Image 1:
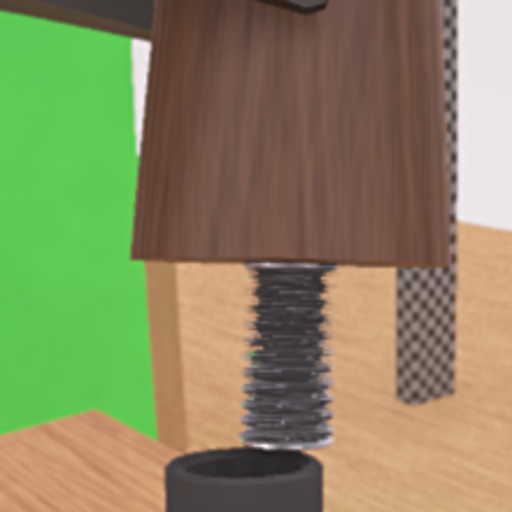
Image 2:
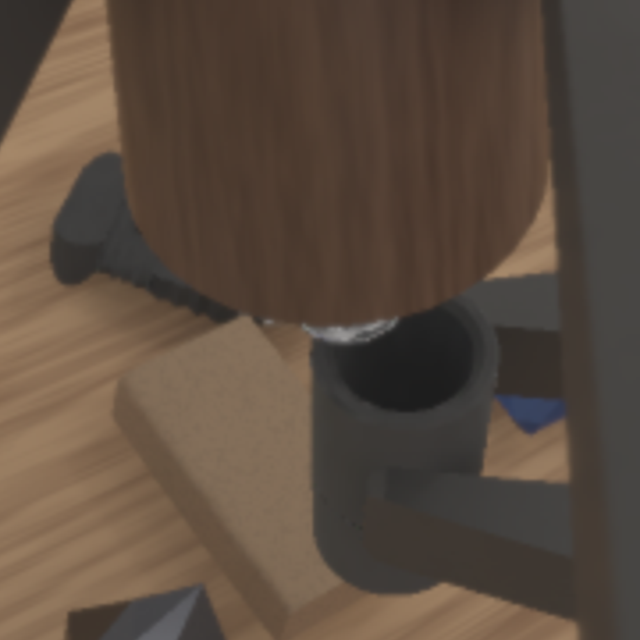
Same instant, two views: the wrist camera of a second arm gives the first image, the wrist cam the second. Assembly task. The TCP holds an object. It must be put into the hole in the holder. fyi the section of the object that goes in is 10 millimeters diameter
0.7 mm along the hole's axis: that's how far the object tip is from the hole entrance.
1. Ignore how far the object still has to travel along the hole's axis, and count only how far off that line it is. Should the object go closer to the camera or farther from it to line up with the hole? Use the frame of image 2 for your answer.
Closer
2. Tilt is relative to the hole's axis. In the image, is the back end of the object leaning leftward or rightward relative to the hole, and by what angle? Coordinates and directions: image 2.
Leftward, 3.5°
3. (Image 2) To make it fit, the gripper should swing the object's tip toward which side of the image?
Left
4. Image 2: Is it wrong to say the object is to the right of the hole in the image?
Yes
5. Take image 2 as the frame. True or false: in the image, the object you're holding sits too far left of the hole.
True
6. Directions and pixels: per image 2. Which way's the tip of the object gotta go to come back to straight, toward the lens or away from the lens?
Away
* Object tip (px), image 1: [286, 444]
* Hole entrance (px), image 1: [243, 462]
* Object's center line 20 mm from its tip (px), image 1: [291, 246]
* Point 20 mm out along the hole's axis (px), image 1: [240, 255]
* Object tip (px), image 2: [347, 299]
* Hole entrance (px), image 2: [405, 348]
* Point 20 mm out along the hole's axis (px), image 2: [415, 200]
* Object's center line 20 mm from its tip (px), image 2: [334, 141]
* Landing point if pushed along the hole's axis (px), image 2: [347, 304]
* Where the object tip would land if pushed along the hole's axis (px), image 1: [286, 451]
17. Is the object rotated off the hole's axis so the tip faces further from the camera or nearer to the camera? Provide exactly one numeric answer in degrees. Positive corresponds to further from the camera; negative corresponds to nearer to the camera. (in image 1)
-3.5
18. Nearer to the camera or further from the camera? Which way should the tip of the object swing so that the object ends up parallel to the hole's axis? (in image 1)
Further
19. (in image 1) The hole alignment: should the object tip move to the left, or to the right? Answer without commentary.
Left
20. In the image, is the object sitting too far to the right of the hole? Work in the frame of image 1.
Yes
